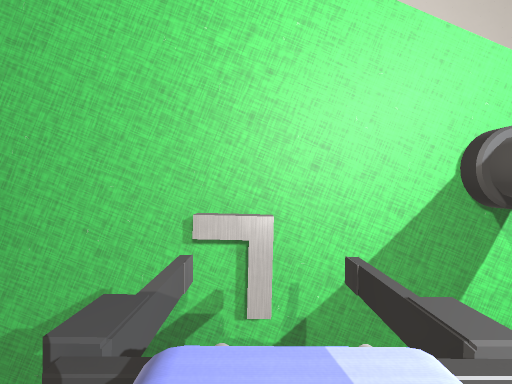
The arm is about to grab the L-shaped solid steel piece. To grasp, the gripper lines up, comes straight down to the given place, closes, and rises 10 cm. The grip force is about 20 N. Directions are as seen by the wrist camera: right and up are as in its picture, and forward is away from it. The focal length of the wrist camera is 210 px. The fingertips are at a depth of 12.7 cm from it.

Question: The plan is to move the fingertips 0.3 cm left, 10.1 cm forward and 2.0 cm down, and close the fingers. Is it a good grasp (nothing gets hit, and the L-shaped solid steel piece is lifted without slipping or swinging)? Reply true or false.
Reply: true

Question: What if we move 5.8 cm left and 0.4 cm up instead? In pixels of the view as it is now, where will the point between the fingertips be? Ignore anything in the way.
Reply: (174, 262)

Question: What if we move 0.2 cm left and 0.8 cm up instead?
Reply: (265, 255)
